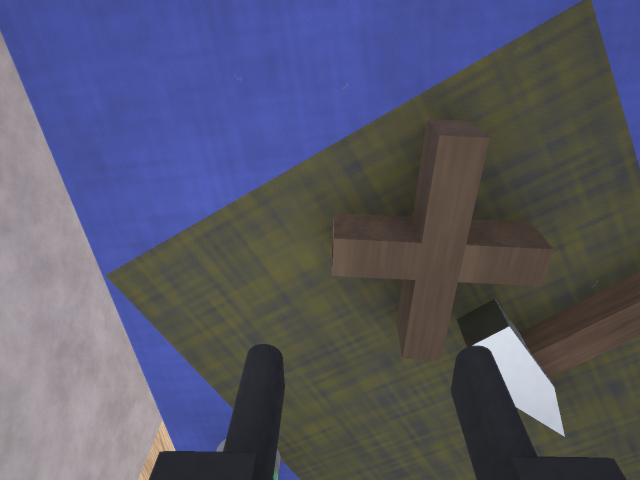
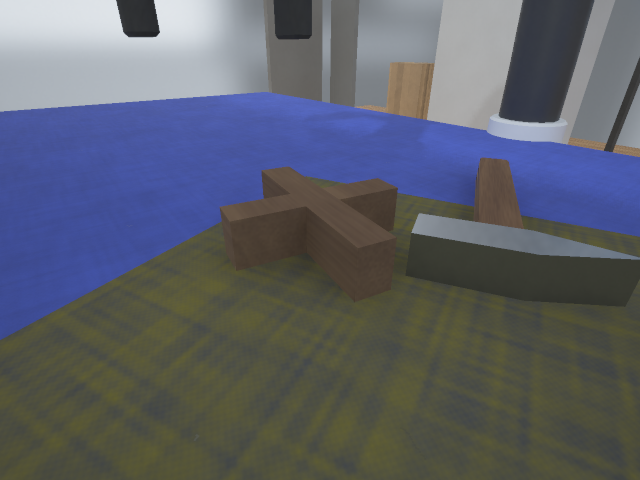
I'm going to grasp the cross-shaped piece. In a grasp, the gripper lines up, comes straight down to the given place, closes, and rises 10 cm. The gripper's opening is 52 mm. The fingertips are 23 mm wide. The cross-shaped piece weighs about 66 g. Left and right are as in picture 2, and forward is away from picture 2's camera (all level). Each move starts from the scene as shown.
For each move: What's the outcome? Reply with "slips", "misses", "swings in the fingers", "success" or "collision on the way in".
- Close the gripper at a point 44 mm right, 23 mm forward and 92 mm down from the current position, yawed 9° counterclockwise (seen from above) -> collision on the way in
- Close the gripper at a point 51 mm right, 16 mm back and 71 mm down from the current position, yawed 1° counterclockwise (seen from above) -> misses
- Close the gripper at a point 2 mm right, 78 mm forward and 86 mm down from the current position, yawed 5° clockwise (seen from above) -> misses
